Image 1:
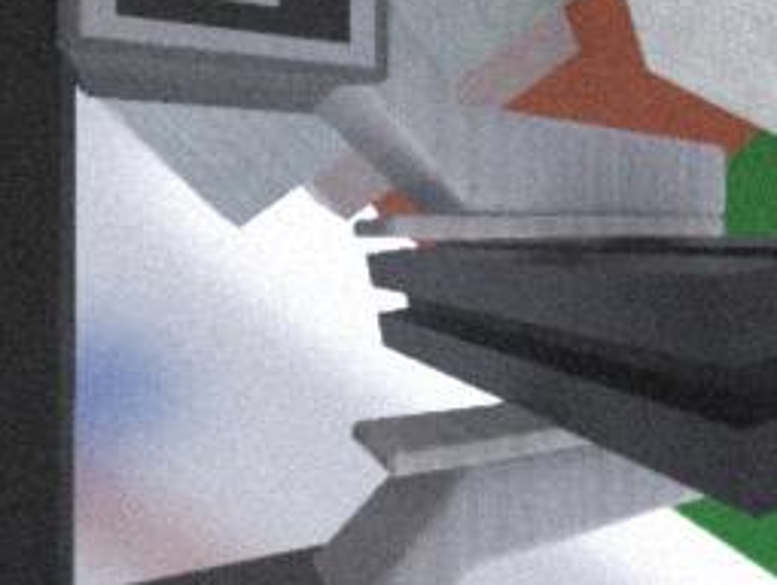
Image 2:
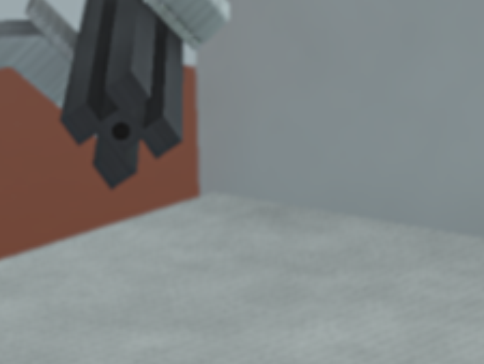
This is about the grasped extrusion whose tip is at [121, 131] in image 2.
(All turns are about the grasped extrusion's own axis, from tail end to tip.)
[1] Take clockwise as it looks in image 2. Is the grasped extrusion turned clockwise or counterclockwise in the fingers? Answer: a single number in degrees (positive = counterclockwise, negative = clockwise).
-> -9
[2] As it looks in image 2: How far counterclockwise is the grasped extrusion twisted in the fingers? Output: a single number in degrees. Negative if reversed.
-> -9
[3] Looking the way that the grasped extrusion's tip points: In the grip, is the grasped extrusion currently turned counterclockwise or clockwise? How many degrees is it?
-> 9° counterclockwise
